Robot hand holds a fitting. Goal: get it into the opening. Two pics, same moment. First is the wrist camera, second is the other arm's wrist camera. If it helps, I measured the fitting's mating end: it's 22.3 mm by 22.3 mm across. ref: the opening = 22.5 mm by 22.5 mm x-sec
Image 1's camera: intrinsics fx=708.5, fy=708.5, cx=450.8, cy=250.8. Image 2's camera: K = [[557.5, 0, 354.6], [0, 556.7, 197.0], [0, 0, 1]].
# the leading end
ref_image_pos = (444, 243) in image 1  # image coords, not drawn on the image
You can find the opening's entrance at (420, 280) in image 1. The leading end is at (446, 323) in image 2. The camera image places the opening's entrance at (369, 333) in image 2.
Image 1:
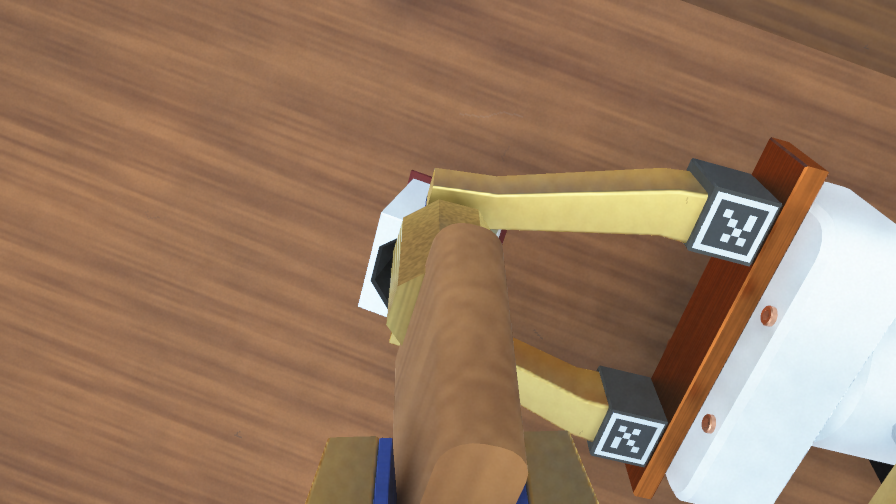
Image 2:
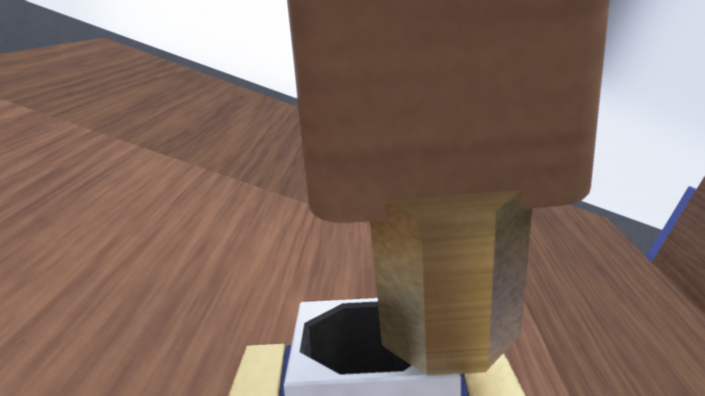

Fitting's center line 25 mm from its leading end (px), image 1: (446, 303)
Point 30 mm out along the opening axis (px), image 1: (381, 340)
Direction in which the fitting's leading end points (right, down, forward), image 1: [-0.02, -0.49, 0.87]
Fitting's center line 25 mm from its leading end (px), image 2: (445, 200)
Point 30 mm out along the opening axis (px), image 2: (360, 169)
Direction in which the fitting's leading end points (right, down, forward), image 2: [0.09, 0.84, 0.54]
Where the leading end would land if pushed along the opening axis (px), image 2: (447, 340)
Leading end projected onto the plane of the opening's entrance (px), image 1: (448, 238)
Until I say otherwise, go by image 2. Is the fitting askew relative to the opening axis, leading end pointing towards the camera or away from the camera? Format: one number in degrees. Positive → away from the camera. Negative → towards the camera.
16
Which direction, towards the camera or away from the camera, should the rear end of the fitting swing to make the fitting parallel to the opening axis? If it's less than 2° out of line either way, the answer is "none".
Away
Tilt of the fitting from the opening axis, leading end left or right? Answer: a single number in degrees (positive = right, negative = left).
1
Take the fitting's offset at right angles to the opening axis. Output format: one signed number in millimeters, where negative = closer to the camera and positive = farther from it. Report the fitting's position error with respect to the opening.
-2.6
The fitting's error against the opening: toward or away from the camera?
Toward
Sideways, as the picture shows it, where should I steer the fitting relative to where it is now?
Further left
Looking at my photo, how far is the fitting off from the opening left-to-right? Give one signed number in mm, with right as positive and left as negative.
+13.4 mm
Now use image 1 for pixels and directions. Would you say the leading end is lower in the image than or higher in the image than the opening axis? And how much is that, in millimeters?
11.7 mm higher
